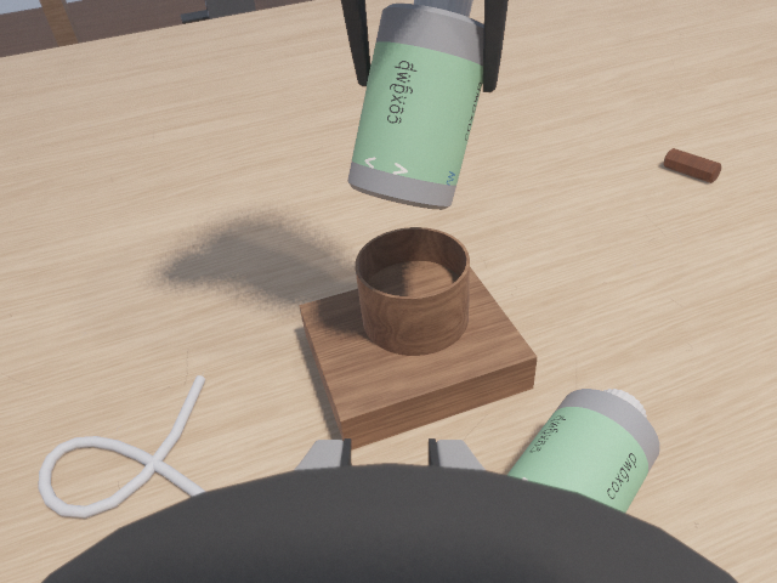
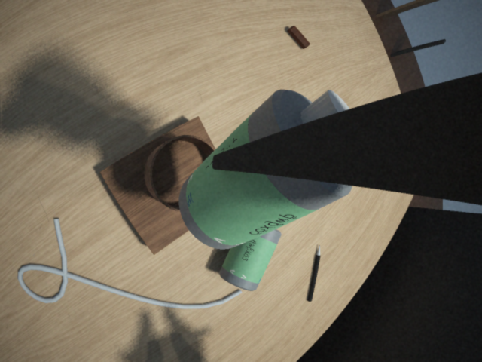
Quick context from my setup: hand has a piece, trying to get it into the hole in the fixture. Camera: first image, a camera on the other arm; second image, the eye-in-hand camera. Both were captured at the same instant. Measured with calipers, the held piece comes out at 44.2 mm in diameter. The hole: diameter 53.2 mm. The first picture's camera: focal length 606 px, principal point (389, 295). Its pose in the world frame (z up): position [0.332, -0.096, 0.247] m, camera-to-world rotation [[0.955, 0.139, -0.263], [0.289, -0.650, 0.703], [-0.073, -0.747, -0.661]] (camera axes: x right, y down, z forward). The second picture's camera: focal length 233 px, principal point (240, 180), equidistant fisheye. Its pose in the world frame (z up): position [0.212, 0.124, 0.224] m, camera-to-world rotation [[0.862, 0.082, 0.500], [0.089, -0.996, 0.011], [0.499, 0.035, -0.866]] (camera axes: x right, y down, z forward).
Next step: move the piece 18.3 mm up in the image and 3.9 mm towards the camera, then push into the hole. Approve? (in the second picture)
Not yet. Swing the piece's rear end 30° down in the image and 6° towards the camera, pivoting on its leading end. Then make that move, and push it straight in.
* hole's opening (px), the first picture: (412, 260)
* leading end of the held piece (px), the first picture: (398, 197)
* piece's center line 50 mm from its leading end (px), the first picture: (427, 72)
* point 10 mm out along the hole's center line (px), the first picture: (410, 244)
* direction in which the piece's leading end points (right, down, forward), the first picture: [-0.22, 0.94, 0.26]
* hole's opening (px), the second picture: (188, 173)
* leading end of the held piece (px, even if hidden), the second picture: (215, 209)
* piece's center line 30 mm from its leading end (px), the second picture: (250, 185)
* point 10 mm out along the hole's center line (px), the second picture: (192, 174)
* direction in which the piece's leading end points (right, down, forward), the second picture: [-0.60, 0.45, 0.66]
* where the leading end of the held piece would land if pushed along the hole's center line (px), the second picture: (188, 199)
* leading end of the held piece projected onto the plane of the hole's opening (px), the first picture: (405, 285)
